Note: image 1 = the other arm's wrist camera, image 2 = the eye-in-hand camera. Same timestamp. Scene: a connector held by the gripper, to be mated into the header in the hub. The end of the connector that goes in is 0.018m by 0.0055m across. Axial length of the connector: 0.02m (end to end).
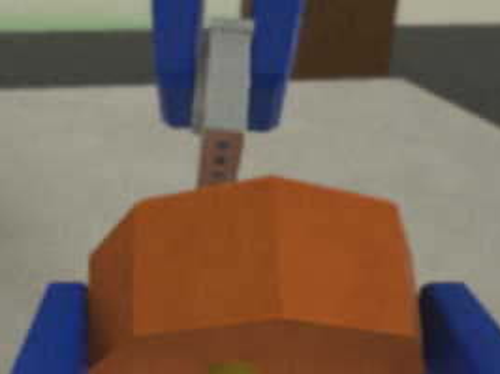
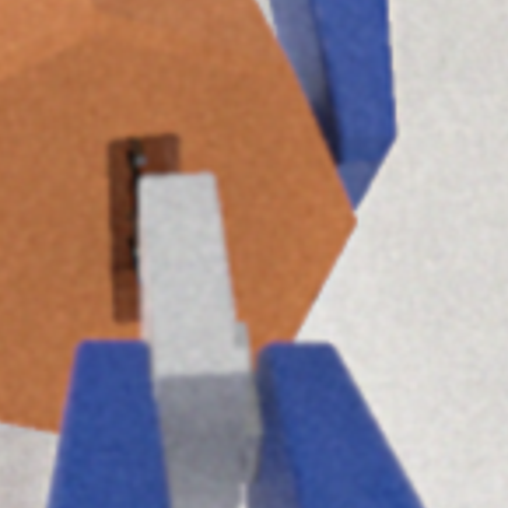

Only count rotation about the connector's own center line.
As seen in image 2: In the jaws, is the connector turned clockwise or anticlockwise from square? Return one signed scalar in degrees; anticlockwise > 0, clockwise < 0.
5
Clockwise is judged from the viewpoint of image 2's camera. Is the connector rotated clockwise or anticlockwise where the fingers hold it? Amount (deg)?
Anticlockwise, 5°
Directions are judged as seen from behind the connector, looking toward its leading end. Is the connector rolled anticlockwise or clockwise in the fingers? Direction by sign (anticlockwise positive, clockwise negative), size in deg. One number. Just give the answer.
5
